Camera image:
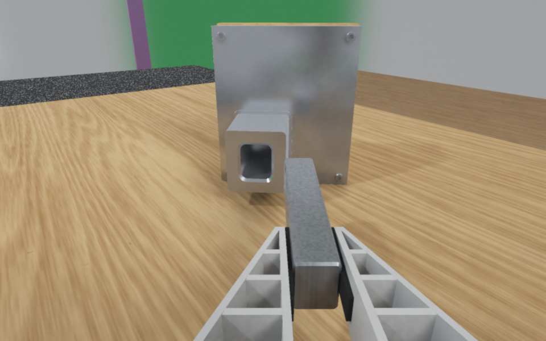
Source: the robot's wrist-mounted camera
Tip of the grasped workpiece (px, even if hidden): [297, 173]
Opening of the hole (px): [255, 163]
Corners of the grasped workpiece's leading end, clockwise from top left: [285, 158], [311, 158], [309, 188], [285, 188]
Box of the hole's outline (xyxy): [239, 145, 271, 180]
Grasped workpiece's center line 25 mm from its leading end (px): [302, 200]
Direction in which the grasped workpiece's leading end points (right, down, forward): [0.00, -0.40, 0.92]
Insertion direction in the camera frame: [0.09, -0.40, 0.91]
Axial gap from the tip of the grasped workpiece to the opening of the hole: 27.7 mm
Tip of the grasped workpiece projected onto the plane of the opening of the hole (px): [299, 151]
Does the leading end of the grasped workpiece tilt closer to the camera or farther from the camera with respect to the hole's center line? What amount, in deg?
1° farther
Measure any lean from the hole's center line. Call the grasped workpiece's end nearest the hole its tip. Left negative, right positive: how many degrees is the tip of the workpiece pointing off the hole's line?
-5°
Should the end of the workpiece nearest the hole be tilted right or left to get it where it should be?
right
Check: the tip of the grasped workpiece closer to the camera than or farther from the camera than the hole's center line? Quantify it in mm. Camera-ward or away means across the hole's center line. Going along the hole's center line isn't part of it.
11.1 mm closer
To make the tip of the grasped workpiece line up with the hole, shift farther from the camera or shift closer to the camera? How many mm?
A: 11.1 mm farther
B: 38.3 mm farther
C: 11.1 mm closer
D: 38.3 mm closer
A
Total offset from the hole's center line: 24.1 mm
